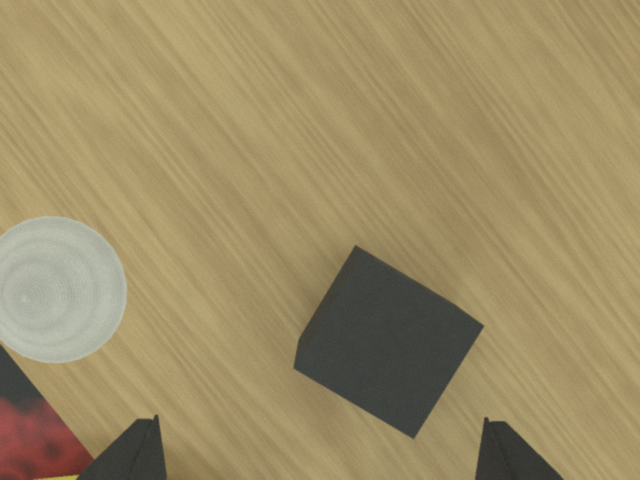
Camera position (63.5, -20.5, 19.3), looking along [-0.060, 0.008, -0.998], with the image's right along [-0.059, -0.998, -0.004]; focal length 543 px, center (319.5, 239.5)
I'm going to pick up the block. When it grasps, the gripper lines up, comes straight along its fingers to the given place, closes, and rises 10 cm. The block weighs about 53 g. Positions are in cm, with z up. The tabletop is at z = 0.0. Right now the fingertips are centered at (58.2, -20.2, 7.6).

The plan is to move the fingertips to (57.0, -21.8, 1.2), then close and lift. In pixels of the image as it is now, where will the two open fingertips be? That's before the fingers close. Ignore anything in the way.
(268, 394) and (475, 396)

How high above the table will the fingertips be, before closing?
1.2 cm

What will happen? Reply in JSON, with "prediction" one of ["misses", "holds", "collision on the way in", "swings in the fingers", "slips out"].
{"prediction": "slips out"}
